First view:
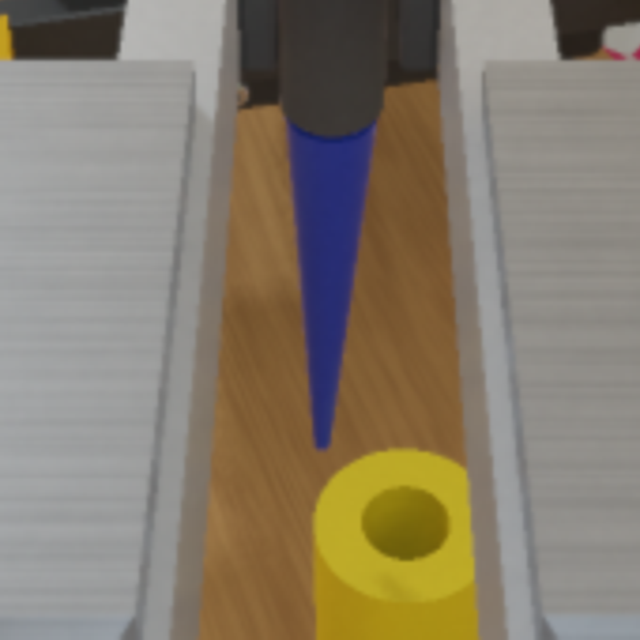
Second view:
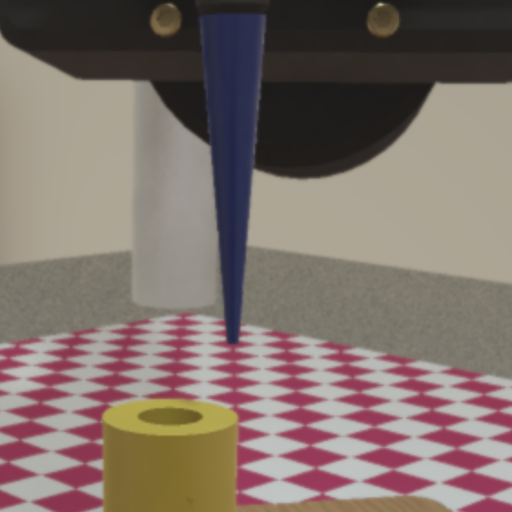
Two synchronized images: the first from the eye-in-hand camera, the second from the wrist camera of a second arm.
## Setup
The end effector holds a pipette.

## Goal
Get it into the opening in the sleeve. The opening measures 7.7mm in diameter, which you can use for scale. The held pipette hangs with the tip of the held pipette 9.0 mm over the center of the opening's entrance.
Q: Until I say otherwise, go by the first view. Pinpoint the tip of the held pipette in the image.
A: [322, 443]
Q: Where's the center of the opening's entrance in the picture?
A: [405, 522]
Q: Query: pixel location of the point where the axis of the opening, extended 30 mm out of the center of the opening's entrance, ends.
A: [410, 248]
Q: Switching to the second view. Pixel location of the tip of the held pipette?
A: [232, 343]
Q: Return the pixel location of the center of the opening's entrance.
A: [170, 416]
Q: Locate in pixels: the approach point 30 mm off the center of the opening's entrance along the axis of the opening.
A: [172, 150]
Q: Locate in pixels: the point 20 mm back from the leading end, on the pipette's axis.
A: [232, 161]
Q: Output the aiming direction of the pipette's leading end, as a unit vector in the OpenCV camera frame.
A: [0.01, 0.96, 0.28]
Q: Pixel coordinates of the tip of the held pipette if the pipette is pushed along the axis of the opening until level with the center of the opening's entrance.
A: [230, 419]
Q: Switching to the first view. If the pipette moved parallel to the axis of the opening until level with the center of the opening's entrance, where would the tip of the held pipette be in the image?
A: [322, 520]
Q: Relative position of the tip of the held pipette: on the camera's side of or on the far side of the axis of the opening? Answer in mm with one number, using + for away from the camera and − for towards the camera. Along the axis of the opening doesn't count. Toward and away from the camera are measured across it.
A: 0
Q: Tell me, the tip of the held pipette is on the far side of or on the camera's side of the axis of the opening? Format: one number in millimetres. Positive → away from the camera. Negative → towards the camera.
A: 0
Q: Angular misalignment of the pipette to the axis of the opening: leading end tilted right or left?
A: left
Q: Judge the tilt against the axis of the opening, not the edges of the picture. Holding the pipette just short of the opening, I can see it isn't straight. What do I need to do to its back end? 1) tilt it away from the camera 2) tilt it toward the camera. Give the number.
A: 1
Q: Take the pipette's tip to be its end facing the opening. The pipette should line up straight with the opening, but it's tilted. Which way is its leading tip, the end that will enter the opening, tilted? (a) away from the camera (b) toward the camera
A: a
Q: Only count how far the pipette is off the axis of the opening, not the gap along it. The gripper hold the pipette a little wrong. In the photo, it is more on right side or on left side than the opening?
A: Left side
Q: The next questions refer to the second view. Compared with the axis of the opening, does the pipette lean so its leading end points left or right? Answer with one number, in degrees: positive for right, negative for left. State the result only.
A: 1.4
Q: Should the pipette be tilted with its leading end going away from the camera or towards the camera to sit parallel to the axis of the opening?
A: away
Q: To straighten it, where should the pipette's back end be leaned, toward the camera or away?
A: It should be leaned toward the camera.
